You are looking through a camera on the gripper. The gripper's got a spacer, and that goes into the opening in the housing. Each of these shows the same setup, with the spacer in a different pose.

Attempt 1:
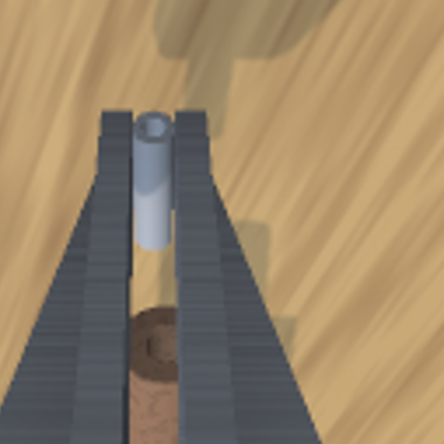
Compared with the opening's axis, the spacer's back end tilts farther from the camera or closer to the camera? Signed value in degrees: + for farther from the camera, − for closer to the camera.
-8
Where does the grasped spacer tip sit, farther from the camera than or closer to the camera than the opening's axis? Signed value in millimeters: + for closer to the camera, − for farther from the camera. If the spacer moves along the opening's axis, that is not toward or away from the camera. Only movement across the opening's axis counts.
-2.0
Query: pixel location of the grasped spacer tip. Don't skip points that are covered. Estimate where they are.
(153, 234)
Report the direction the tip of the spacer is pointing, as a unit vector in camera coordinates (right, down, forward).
[0.00, 0.60, 0.80]
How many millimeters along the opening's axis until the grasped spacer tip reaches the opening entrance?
27.4 mm

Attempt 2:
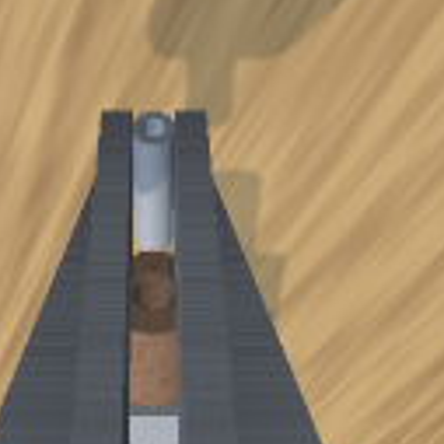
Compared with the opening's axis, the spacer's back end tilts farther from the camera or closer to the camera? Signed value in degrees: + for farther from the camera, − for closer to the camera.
0
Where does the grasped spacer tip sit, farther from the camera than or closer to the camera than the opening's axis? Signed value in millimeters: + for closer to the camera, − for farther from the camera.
0.1
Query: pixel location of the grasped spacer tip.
(153, 233)
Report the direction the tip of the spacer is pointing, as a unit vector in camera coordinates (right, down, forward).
[0.00, 0.60, 0.80]
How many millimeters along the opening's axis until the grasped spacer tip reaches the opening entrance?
19.1 mm

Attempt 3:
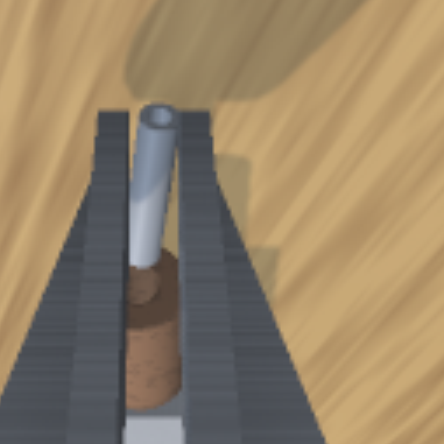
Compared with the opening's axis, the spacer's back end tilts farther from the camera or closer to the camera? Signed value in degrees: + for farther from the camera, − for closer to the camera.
11
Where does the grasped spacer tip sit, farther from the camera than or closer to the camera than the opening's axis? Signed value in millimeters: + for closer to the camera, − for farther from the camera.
-1.4
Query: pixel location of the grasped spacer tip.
(140, 252)
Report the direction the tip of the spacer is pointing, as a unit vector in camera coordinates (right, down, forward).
[-0.11, 0.74, 0.66]
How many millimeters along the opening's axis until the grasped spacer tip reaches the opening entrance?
7.7 mm

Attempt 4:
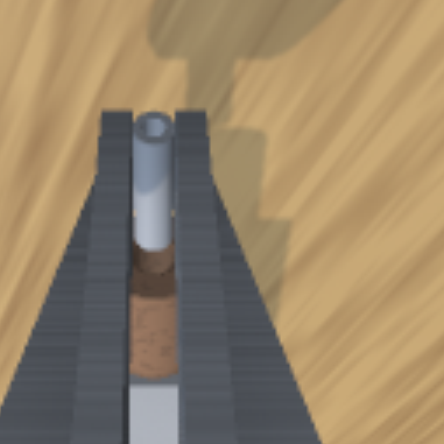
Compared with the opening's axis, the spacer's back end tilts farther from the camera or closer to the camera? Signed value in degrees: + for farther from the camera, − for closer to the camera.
0
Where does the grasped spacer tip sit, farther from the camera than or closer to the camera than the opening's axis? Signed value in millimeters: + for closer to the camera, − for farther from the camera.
0.0
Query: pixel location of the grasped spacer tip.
(153, 234)
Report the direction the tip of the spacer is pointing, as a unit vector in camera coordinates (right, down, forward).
[0.00, 0.60, 0.80]
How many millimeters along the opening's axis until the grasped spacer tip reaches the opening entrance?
6.6 mm

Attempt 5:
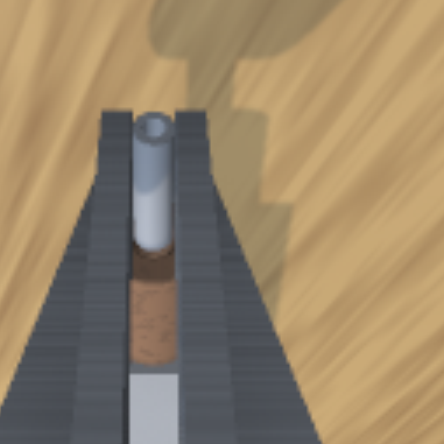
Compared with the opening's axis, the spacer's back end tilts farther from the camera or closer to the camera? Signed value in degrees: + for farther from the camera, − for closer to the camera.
0
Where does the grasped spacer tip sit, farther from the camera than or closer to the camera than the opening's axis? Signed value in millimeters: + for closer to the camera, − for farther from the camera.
0.1
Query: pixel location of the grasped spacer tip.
(153, 233)
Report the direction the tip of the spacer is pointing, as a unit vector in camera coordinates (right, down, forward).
[0.00, 0.59, 0.81]
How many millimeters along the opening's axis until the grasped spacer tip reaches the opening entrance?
1.7 mm

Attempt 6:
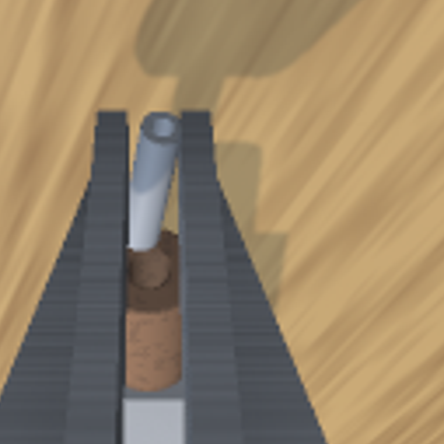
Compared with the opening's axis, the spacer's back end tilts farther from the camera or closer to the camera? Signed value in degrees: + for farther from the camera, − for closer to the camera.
0
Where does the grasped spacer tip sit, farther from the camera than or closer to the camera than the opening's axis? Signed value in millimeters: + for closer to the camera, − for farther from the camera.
-2.2
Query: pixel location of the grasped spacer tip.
(139, 233)
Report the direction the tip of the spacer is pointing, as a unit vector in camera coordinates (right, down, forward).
[-0.12, 0.59, 0.80]
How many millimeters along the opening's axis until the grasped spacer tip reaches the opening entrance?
7.5 mm

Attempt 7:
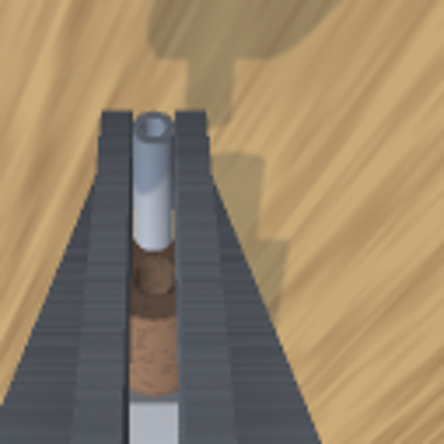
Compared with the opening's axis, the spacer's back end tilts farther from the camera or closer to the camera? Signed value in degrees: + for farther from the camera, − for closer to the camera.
0
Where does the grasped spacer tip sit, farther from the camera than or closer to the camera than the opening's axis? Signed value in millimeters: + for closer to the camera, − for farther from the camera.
-0.1
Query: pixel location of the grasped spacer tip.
(153, 234)
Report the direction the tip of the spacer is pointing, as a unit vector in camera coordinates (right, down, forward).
[0.00, 0.60, 0.80]
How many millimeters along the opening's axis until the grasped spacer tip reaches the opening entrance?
13.8 mm
